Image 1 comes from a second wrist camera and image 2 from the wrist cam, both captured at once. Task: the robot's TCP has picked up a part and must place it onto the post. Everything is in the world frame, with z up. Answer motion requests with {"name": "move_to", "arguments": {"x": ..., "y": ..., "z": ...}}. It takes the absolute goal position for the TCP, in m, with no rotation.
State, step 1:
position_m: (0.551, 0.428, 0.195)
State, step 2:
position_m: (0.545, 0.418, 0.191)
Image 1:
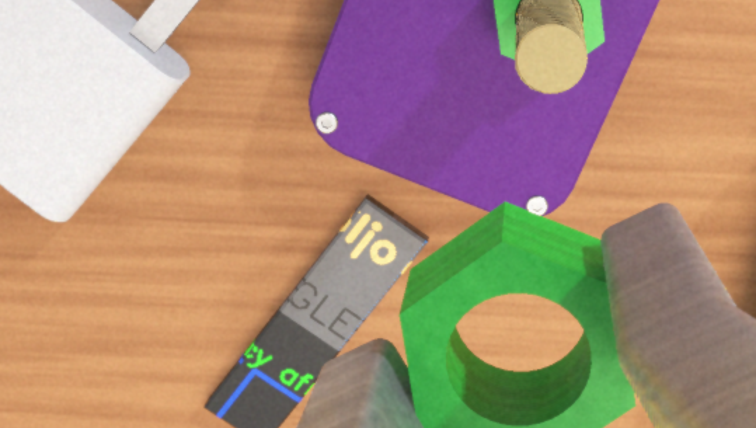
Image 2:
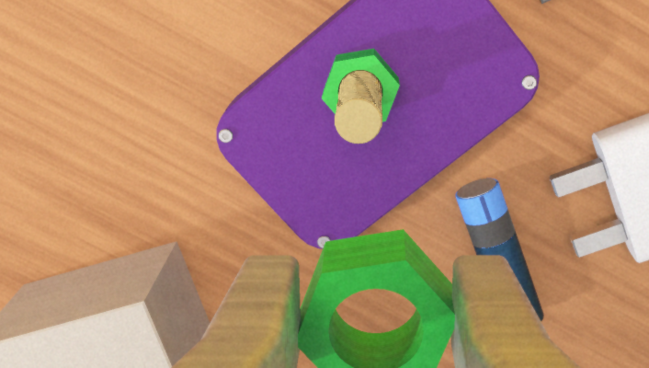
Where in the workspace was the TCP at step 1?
(0.551, 0.428, 0.195)
